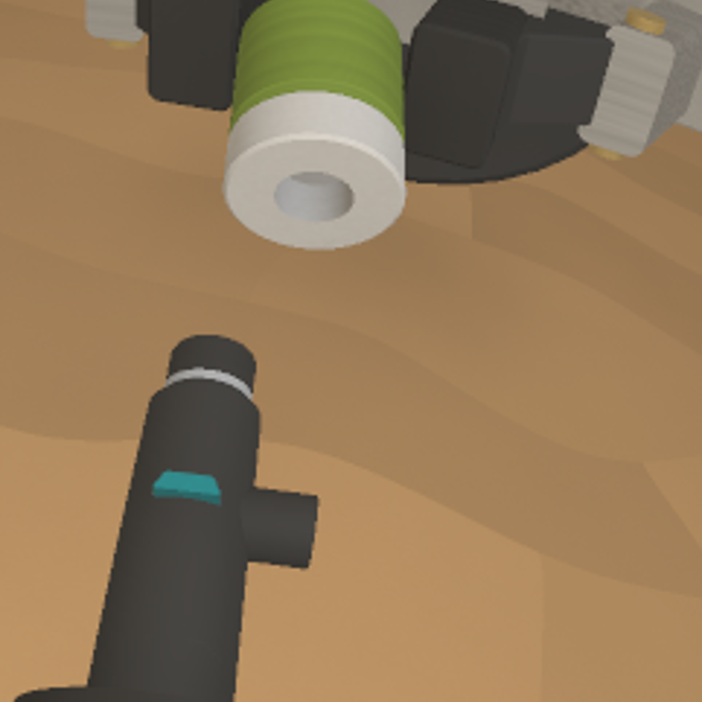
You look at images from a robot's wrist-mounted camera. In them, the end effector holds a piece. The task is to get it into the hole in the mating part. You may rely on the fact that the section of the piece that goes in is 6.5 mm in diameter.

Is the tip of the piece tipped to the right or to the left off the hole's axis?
Right

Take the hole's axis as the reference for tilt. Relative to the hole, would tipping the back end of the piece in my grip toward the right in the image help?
Yes

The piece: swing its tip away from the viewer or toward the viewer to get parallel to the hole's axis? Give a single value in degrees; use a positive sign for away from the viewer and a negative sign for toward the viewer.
-3

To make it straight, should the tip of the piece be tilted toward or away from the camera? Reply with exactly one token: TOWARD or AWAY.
TOWARD

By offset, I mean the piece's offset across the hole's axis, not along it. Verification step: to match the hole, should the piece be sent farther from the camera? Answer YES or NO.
YES

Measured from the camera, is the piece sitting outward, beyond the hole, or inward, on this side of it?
Inward

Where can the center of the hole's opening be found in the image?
[314, 197]

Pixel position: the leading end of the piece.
[214, 358]

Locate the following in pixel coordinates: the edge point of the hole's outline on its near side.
[317, 171]

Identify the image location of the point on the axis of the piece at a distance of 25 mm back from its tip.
[163, 676]

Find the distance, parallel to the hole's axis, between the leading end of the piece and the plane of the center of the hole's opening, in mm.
23.3 mm

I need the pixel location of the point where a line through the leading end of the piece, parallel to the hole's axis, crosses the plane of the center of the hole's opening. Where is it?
[236, 139]

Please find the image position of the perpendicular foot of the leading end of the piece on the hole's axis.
[303, 410]
